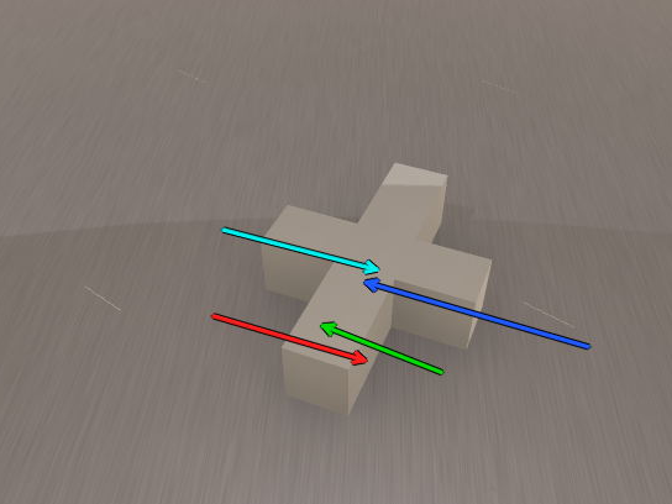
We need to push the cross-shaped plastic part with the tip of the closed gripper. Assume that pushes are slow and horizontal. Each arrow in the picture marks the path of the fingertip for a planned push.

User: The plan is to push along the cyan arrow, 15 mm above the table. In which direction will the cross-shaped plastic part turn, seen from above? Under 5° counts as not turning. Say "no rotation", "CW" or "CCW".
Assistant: no rotation
